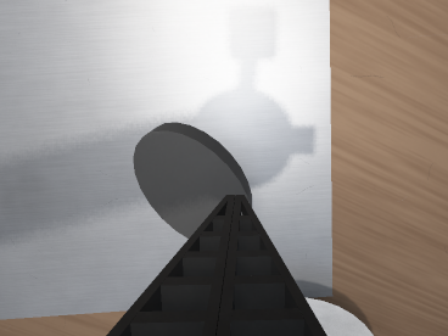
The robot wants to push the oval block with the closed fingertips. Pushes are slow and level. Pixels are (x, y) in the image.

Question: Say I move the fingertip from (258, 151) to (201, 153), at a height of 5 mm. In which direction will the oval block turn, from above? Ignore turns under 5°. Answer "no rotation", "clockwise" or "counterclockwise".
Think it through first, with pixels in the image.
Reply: In the image, it goes mostly left.
The center of mass is at (197, 184). Projected to the push's height, it's at (199, 179).
The push's line passes above the center of mass.
Pushing left, above the center of mass, turns it counterclockwise.
Answer: counterclockwise
